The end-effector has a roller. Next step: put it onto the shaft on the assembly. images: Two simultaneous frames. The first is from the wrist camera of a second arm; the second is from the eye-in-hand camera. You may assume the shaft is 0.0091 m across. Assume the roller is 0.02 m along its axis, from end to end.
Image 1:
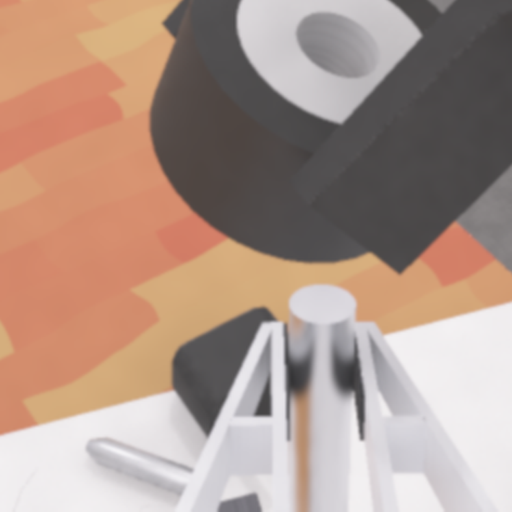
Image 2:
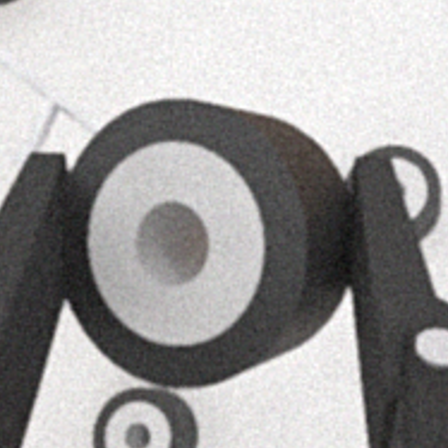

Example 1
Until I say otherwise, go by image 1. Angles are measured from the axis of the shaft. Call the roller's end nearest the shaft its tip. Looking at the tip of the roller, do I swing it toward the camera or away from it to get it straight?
Toward

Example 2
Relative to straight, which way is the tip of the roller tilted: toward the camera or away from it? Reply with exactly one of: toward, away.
away

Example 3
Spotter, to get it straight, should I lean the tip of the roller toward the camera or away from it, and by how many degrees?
Toward the camera, 22°

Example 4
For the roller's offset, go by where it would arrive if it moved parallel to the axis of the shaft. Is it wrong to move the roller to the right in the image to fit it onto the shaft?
No

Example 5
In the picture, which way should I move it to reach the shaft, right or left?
right

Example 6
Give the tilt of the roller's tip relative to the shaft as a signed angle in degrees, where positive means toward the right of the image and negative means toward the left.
-19°

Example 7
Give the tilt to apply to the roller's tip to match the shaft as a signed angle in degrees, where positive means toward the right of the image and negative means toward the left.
+19°
